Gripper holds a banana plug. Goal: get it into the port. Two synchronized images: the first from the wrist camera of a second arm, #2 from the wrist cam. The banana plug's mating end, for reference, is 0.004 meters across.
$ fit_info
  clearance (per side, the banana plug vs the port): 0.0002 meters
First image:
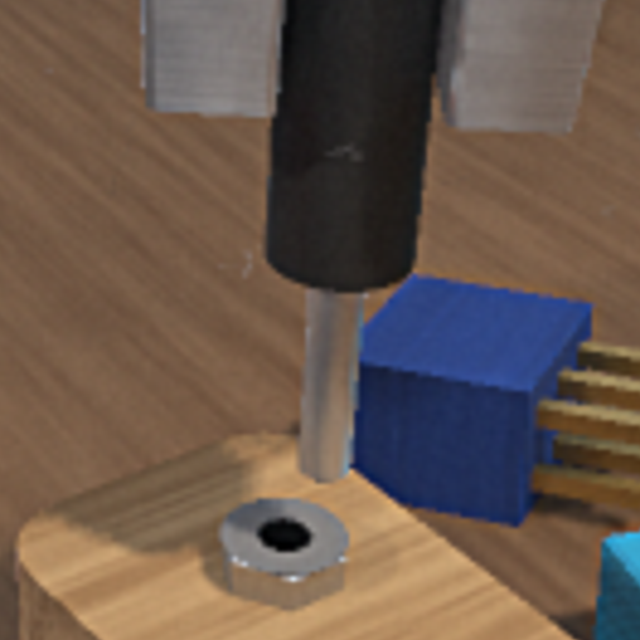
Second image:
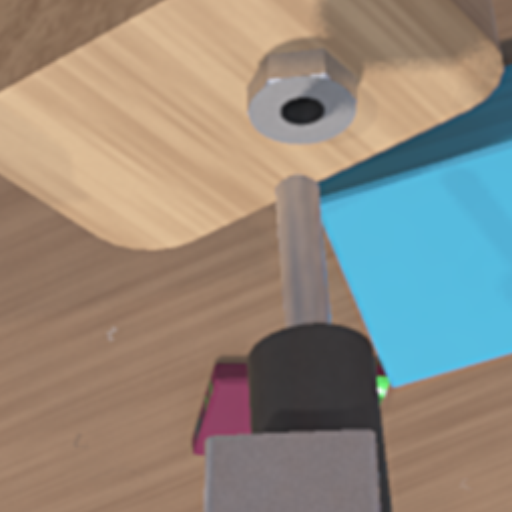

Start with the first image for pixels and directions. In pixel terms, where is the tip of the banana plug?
x=323, y=473
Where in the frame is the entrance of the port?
x=284, y=535
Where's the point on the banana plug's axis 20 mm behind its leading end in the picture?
x=342, y=228
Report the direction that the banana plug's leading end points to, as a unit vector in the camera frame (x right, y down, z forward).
[-0.06, 0.75, 0.65]
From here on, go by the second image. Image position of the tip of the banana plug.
x=296, y=183
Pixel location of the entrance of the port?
x=302, y=110
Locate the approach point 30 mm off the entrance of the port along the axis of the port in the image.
x=318, y=403
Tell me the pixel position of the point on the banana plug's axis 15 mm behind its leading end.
x=308, y=326
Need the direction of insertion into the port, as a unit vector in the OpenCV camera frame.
[-0.07, -0.74, 0.67]
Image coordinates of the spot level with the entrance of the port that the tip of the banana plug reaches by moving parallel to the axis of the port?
x=293, y=127
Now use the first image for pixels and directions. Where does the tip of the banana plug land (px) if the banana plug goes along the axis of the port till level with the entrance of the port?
x=316, y=543
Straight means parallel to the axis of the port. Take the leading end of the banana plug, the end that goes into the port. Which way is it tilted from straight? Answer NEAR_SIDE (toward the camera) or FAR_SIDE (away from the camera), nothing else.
NEAR_SIDE
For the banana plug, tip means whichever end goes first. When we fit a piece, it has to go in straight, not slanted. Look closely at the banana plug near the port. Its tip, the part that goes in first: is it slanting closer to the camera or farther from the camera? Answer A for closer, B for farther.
A
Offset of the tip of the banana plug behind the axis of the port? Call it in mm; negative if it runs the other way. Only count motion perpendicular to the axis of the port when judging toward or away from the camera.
-1
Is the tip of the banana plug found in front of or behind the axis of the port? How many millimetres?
1 mm in front
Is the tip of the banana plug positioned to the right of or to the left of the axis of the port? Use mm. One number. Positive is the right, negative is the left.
3
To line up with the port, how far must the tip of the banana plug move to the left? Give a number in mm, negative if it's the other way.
3
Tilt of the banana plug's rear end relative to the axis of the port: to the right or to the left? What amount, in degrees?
1 degree left
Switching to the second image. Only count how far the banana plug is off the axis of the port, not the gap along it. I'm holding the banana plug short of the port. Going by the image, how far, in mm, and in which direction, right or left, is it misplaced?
1 mm, left
